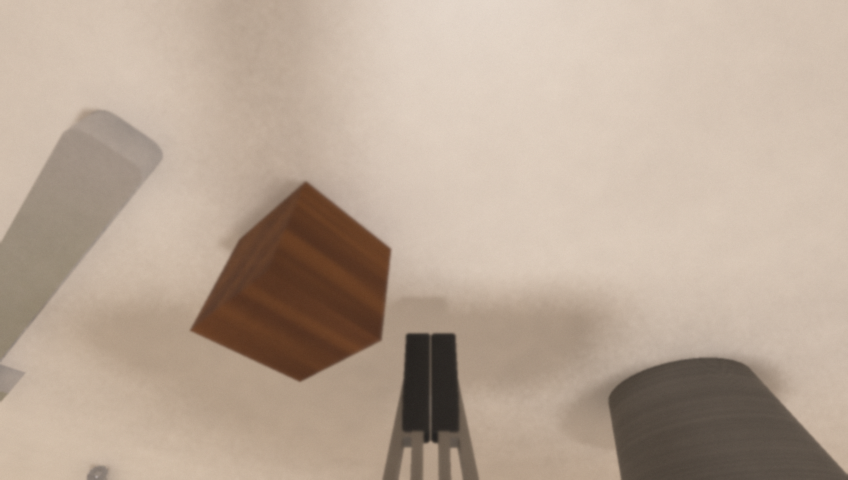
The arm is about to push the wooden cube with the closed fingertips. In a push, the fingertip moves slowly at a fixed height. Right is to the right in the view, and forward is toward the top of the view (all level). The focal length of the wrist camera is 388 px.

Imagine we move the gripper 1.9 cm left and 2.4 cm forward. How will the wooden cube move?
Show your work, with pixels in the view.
The push goes from [430, 339] to [360, 289].
In the view, it goes mostly left.
The center of mass is at [302, 284].
The push's line passes above the center of mass.
Pushing left, above the center of mass, turns it counterclockwise.
Answer: It slides, and turns counterclockwise by about 15° (seen from above).

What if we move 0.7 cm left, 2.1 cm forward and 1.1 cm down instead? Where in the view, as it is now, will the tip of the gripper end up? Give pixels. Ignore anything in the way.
[409, 267]

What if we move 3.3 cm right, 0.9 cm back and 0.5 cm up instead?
[536, 370]
